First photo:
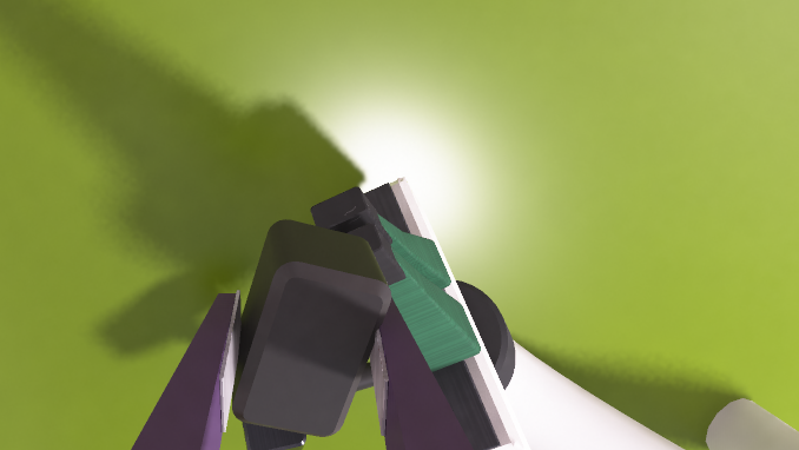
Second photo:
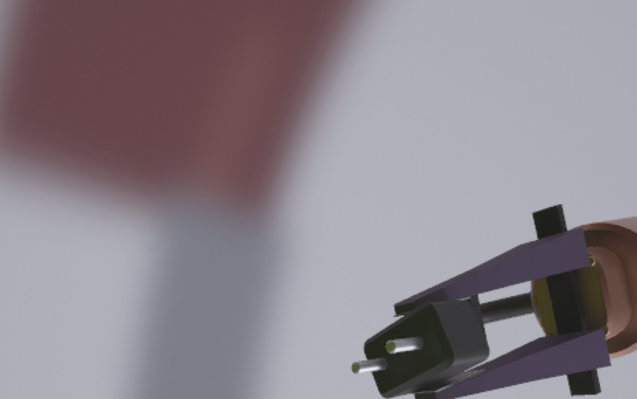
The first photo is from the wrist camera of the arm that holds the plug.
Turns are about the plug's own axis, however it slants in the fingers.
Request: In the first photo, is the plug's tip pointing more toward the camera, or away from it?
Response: away
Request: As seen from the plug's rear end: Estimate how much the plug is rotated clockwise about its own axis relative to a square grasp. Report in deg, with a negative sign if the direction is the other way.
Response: 16.6
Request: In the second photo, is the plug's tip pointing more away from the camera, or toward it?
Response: toward
